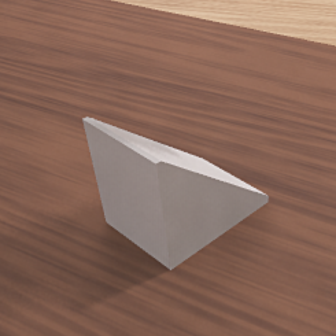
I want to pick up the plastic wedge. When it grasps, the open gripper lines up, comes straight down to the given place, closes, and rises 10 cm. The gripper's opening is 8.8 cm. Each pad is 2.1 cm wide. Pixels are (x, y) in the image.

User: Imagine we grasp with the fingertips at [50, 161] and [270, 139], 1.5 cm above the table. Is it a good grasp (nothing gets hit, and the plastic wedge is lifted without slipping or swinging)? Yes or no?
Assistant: No
